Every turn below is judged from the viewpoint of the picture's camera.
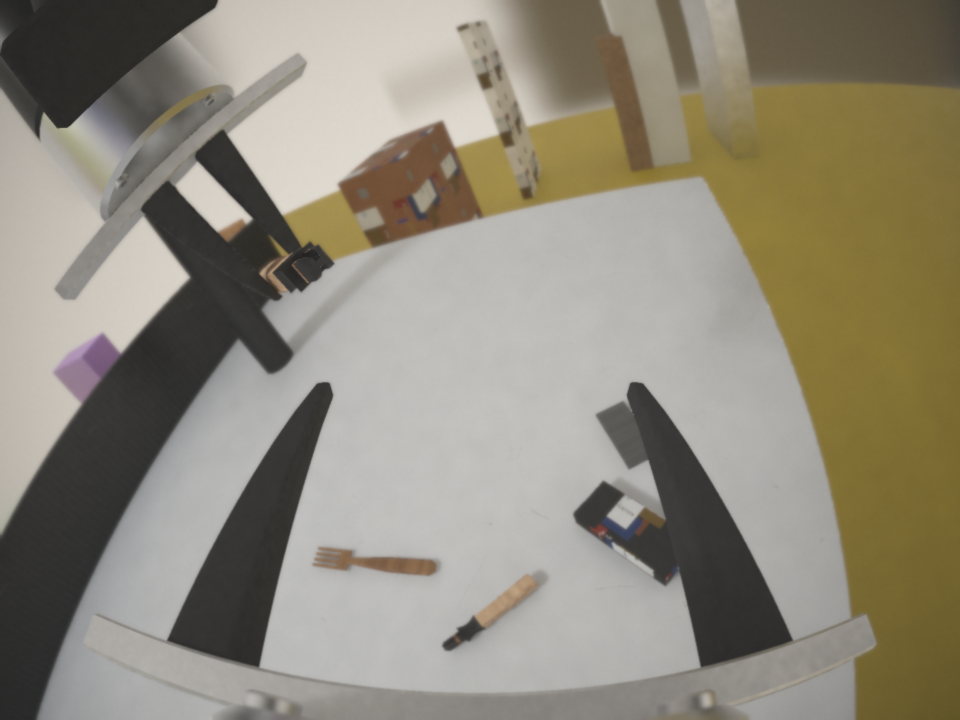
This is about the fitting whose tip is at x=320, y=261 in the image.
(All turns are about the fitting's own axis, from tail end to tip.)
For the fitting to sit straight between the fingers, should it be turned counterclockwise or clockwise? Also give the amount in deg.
counterclockwise, 3°
